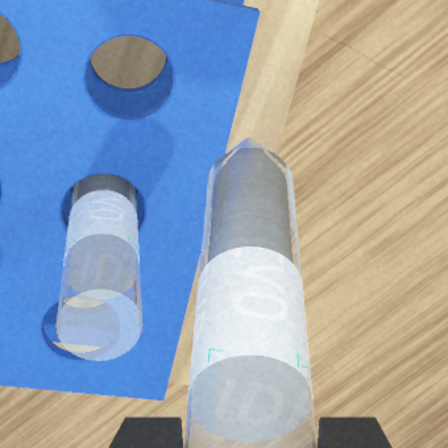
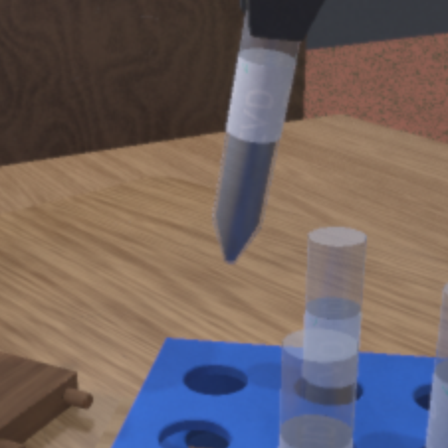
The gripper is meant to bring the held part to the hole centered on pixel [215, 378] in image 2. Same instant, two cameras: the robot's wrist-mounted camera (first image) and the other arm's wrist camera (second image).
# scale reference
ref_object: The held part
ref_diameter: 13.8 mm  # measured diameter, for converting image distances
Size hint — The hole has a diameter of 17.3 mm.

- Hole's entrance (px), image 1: [129, 79]
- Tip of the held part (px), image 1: [250, 146]
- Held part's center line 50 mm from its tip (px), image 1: [250, 353]
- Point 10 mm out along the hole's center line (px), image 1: [130, 94]
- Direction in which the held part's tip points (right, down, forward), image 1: [0.00, -0.52, 0.85]
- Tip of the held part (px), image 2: [229, 261]
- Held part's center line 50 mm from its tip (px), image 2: [262, 86]
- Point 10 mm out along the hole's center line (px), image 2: [215, 345]
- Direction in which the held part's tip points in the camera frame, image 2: [-0.10, 0.82, 0.56]
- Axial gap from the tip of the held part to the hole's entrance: 26 mm
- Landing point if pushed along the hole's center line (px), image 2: [229, 344]
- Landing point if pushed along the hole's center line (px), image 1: [230, 100]

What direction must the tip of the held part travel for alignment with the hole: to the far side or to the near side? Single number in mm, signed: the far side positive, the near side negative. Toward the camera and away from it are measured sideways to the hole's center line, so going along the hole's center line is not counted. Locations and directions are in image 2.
-21

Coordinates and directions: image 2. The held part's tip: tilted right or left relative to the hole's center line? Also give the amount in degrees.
Left, 9°

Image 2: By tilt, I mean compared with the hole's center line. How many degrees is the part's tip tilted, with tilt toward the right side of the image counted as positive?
-9°

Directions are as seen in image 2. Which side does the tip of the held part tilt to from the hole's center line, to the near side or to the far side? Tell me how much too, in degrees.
Far side, 8°

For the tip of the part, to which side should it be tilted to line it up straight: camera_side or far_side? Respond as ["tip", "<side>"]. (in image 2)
["tip", "camera_side"]

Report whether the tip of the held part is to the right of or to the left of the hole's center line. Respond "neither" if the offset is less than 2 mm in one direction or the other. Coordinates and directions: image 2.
Right

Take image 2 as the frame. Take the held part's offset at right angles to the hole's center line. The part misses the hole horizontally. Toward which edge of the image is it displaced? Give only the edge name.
right
